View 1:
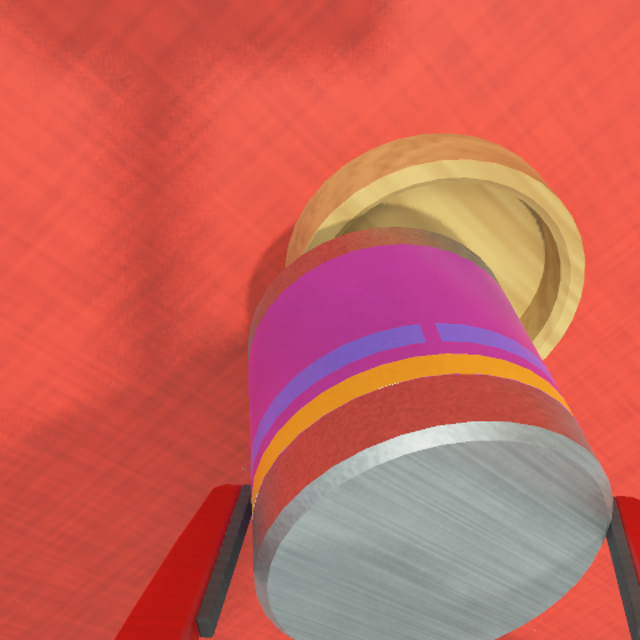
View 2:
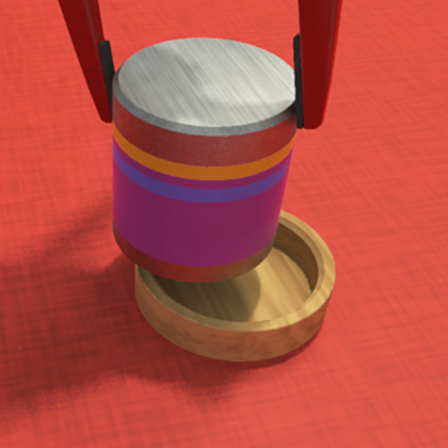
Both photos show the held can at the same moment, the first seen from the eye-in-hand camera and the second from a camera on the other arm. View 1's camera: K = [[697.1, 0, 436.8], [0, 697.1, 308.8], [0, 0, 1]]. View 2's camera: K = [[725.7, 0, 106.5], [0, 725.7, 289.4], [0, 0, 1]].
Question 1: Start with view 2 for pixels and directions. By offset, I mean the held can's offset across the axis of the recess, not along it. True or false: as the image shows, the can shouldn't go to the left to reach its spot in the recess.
True
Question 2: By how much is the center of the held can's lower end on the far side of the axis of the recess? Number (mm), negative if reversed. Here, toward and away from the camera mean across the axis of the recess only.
3.3
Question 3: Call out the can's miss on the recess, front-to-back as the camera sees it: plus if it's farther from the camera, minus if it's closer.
+3.3 mm
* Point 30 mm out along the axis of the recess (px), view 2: (243, 198)
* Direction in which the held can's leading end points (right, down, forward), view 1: [-0.23, -0.57, 0.79]
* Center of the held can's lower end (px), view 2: (192, 230)
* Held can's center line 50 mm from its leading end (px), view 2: (203, 121)
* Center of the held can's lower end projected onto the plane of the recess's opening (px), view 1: (375, 317)
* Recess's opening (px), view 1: (443, 302)
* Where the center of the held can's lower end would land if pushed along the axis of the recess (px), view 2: (191, 247)
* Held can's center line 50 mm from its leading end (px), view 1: (424, 492)
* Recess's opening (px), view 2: (234, 257)
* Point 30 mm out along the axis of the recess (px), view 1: (474, 375)
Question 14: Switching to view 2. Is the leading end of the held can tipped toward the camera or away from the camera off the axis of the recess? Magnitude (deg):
0 degrees
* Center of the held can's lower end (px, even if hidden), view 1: (381, 337)
